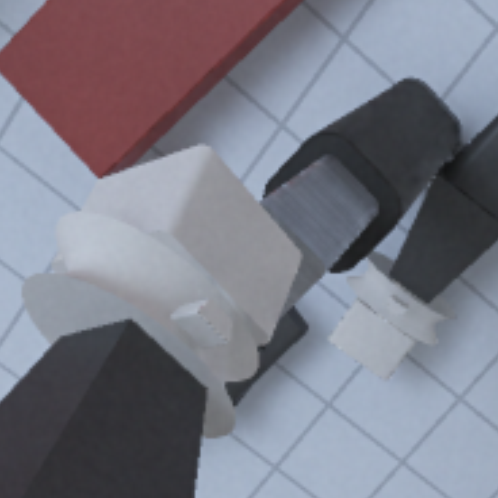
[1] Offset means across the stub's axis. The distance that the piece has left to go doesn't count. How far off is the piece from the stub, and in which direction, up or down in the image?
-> 10 mm up
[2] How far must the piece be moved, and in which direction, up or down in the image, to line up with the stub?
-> 10 mm down
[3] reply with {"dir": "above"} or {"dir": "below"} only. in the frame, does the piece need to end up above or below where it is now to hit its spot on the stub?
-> {"dir": "below"}
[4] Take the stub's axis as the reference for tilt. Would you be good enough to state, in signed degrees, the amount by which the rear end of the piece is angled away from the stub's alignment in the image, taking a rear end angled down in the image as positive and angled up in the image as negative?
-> +31°
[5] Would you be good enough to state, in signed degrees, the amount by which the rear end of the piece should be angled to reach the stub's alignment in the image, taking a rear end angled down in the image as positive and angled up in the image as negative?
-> -31°
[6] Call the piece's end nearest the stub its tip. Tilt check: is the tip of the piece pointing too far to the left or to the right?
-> right
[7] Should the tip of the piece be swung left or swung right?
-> It should be swung left.
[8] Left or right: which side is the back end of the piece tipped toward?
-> Left
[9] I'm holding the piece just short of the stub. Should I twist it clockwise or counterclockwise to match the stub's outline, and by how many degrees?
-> Counterclockwise, 20 degrees.
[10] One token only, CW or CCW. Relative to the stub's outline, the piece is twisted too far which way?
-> CW
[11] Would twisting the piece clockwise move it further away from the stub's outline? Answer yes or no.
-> Yes
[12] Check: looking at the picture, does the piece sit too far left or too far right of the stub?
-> Too far left
